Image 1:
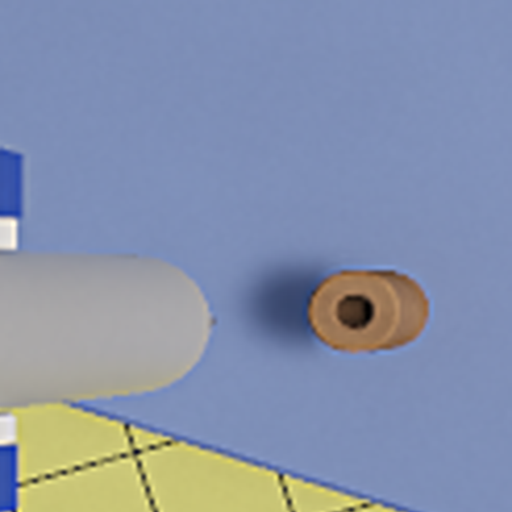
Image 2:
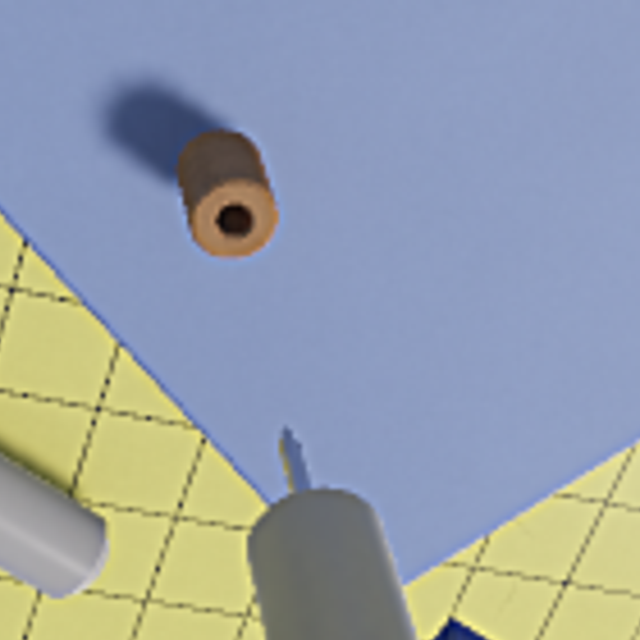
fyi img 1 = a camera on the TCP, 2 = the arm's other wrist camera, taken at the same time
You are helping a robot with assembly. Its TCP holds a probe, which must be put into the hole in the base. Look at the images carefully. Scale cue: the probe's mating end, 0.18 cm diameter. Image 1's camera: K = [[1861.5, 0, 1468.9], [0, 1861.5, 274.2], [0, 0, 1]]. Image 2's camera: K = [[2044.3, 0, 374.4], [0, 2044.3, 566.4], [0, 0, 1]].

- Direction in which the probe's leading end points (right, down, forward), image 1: [-0.25, 0.01, 0.97]
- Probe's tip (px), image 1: (214, 320)
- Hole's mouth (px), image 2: (234, 221)
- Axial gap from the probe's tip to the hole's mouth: 34 mm
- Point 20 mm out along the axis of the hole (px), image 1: (279, 314)
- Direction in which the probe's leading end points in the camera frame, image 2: [-0.18, -0.62, 0.76]
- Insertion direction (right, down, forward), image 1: [-0.25, 0.01, 0.97]
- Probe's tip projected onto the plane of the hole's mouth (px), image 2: (229, 222)
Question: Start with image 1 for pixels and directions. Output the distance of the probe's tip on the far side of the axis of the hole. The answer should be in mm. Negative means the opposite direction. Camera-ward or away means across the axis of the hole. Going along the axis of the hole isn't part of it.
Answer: 0
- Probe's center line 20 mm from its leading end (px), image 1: (103, 325)
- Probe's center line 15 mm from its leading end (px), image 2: (314, 541)
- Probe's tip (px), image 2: (284, 427)
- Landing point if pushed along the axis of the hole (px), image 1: (348, 314)
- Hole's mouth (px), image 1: (352, 311)
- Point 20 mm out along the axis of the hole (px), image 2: (265, 336)
